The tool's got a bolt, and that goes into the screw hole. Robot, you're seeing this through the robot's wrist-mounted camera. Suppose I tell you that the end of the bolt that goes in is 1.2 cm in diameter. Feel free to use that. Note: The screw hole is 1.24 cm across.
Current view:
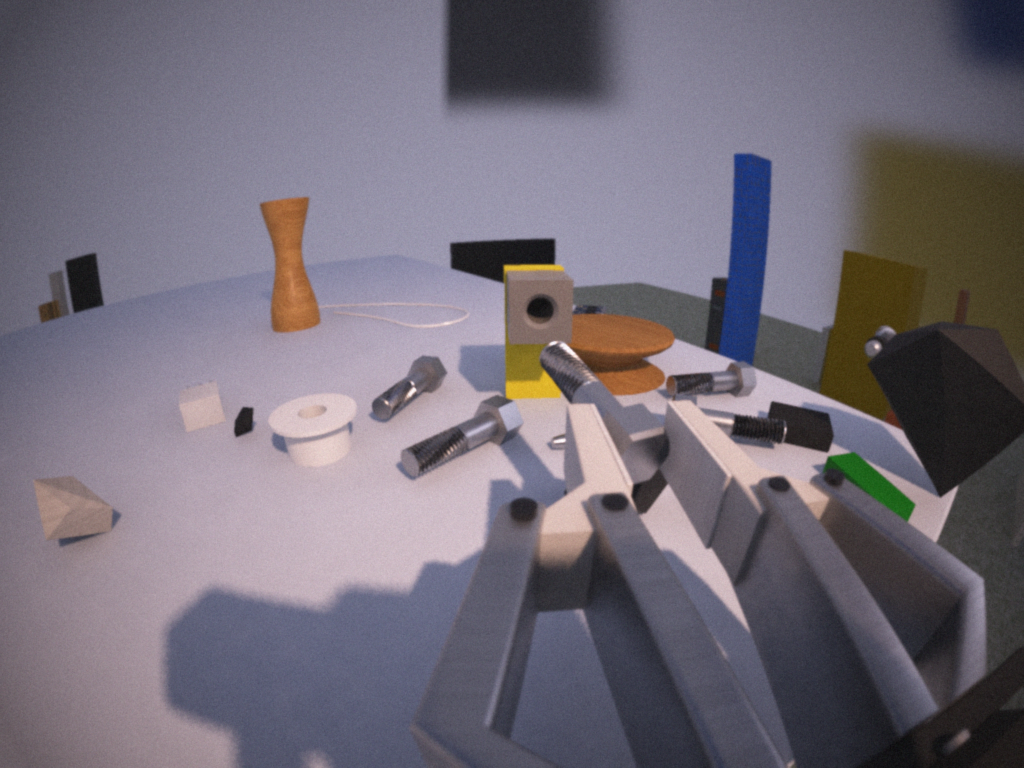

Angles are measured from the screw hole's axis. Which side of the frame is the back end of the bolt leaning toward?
Right

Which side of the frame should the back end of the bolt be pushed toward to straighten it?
Left

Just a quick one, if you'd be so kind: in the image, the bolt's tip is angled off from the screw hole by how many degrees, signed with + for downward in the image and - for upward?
-11°

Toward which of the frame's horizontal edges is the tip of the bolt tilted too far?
Toward the top edge

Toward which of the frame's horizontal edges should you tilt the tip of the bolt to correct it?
Toward the bottom edge

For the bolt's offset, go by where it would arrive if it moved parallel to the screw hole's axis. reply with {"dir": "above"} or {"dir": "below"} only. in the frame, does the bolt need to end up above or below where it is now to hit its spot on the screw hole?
{"dir": "above"}

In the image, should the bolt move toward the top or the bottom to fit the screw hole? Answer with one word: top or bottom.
top

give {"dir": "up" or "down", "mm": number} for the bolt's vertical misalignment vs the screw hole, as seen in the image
{"dir": "down", "mm": 5.2}
